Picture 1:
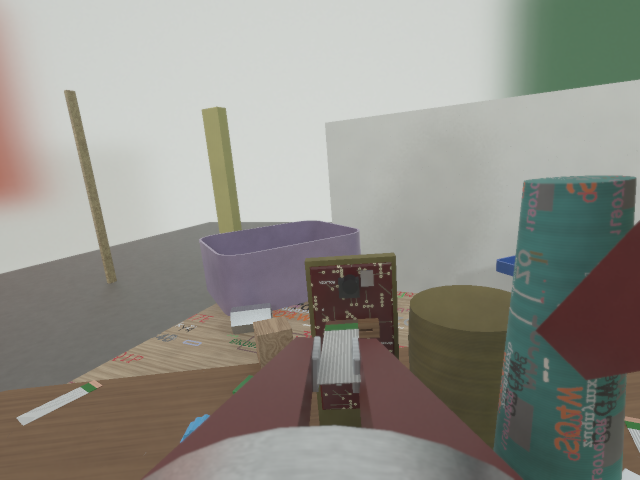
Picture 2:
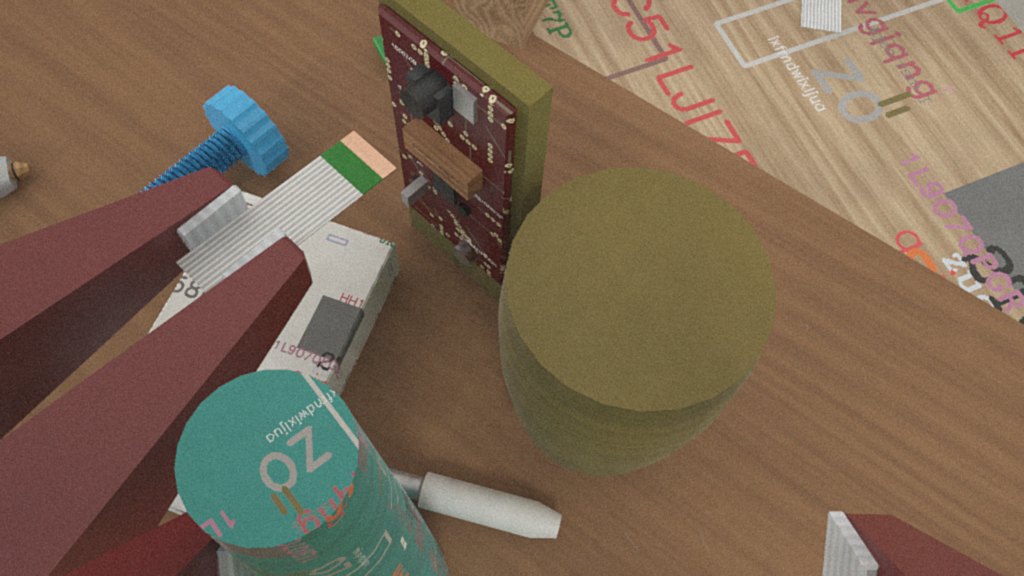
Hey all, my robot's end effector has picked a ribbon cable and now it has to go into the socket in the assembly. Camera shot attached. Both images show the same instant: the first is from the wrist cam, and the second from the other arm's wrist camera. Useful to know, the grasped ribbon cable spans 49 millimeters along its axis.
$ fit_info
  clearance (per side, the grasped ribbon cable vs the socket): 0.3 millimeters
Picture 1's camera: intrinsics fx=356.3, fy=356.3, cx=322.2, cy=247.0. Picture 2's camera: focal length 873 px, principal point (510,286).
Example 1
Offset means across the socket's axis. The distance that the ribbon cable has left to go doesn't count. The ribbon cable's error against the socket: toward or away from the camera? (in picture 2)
Toward

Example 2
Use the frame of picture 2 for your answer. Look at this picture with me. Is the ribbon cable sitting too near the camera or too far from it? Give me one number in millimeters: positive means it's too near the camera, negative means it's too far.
+6.6 mm

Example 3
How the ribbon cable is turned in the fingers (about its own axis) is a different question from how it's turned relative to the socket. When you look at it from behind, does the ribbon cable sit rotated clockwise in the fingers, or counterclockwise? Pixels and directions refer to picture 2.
counterclockwise

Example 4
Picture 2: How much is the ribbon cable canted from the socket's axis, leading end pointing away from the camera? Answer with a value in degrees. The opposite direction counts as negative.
0

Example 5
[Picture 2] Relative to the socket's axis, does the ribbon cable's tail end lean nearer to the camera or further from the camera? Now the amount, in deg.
0°

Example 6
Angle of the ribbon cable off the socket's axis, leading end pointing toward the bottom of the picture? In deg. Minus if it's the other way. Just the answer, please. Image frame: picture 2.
1
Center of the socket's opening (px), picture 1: (357,330)
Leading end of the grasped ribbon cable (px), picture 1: (341,320)
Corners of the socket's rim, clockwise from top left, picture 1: (341,330), (372,329), (372,331), (341,332)
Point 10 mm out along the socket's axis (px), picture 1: (357,340)
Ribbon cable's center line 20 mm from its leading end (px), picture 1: (340,341)
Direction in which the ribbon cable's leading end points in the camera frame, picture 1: [0.07, -0.22, 0.97]
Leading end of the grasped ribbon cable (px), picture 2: (375,149)
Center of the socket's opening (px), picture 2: (435,164)
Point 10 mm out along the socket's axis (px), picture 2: (405,189)
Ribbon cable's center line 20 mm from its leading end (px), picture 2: (306,201)
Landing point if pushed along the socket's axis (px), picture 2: (412,120)
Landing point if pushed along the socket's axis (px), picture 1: (341,310)
